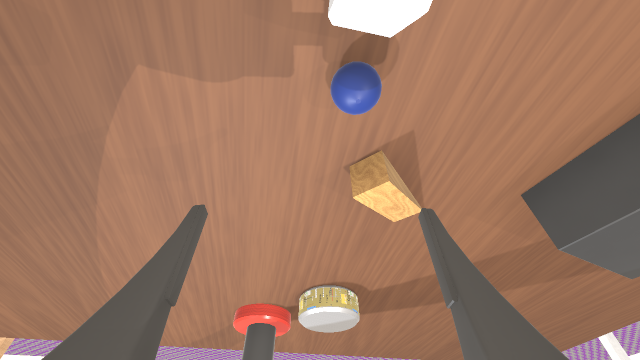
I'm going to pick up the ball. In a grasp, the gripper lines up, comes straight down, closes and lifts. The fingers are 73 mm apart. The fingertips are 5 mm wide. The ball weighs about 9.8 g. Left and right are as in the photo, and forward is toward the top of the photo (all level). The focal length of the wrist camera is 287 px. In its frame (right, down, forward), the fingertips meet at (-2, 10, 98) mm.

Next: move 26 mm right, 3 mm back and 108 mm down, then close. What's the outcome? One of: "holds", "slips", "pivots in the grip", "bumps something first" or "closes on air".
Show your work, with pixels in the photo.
Open fingertips: (299, 77) and (416, 80)
Their height above the table: 12 mm
Way in: clear.
The fingers overlap it by 20 mm from their tips.
Width at the pads: 30 mm
Once gripped, the pads press on it about 10° from head-on.
Weight: about 9.8 g
Center of mass: (355, 88), 4 mm horizontally from the middle of where it's gripped
The pads can hold that.
Answer: holds
